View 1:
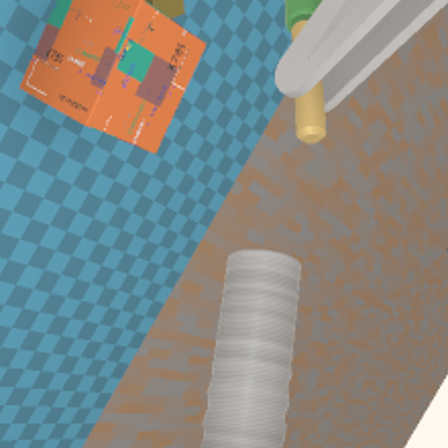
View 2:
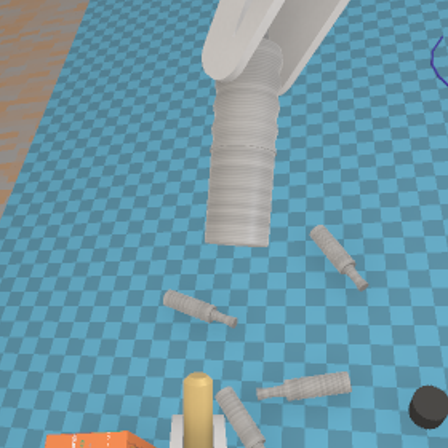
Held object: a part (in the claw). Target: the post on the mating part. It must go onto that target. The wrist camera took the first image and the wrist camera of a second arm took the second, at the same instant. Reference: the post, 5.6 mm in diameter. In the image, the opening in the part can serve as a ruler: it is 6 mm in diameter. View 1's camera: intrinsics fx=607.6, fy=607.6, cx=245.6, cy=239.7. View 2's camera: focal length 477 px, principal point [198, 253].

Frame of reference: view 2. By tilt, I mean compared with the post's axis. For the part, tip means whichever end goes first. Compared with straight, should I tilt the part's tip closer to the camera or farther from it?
Farther from the camera.
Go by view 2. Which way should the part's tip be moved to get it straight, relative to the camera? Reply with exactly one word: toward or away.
away
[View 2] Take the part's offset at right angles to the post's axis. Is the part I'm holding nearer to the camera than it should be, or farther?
It's farther than it should be.
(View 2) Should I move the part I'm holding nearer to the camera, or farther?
I should move it nearer.
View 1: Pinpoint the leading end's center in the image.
[264, 260]
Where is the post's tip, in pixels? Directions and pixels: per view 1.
[311, 138]
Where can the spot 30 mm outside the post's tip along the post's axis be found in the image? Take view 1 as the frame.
[320, 295]
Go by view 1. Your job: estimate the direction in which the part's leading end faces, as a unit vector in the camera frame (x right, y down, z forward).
[0.12, -0.94, 0.33]
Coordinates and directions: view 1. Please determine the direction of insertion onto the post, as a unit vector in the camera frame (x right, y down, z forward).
[-0.01, -0.93, 0.36]
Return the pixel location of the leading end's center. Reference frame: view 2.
[236, 244]
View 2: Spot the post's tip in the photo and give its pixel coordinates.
[198, 375]
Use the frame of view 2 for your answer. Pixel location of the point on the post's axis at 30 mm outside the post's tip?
[198, 215]
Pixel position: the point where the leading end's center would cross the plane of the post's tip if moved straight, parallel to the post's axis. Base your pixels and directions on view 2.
[235, 365]
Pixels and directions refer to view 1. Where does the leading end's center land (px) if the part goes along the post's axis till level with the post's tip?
[261, 136]
